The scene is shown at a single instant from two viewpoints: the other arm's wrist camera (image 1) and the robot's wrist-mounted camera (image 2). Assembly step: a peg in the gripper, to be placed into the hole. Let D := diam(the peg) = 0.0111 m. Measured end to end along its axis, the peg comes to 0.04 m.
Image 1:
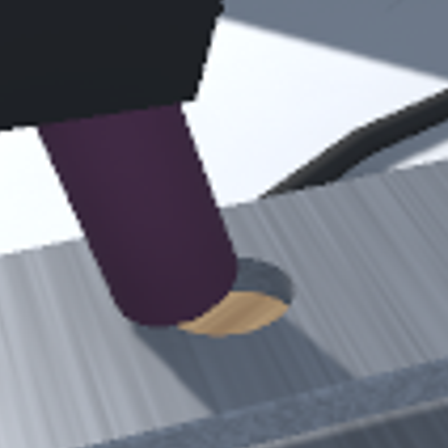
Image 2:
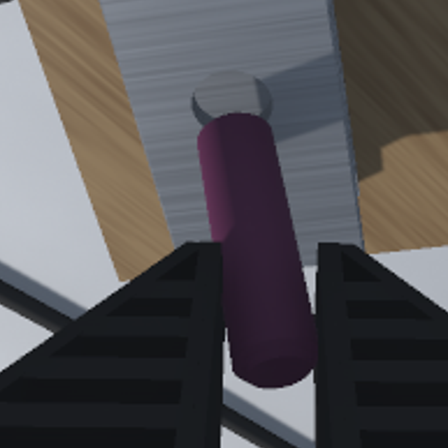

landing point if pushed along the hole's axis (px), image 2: (233, 126)
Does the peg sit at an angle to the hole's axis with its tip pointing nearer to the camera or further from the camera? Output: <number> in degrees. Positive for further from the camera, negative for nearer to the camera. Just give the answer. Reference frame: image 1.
+10
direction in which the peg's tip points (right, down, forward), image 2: [-0.16, -0.75, 0.64]
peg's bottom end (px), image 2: (233, 130)
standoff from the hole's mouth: 1.2 mm
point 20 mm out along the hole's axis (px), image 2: (226, 194)
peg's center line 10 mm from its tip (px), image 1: (146, 208)
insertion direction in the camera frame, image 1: [0.05, 0.85, 0.53]
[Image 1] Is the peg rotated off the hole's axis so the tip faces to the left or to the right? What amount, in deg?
11 degrees right
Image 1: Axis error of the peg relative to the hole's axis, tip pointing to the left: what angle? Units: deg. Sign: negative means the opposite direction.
-11
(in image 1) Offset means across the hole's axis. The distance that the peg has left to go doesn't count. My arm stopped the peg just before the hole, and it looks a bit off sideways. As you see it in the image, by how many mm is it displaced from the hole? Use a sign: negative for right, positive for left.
+3.9 mm
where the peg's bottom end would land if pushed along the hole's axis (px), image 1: (181, 301)
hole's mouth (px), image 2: (232, 104)
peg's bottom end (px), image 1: (180, 290)
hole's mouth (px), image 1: (226, 294)
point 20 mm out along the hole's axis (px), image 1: (205, 90)
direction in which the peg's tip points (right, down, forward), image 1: [0.22, 0.71, 0.68]
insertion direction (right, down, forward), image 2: [0.01, -0.62, 0.78]
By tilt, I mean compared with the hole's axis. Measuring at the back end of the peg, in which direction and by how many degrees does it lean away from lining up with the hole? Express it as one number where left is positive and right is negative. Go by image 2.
-10°
